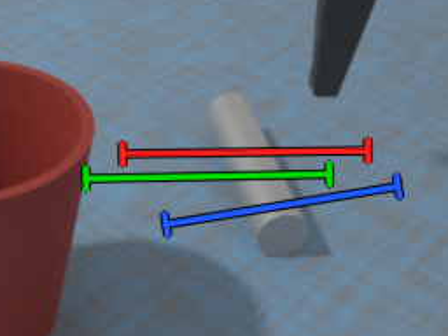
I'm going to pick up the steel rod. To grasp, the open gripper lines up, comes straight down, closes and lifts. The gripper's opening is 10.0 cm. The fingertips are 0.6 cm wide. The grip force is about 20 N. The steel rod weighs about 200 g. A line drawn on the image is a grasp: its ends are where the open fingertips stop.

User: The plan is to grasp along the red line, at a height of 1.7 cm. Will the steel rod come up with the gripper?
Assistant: No.
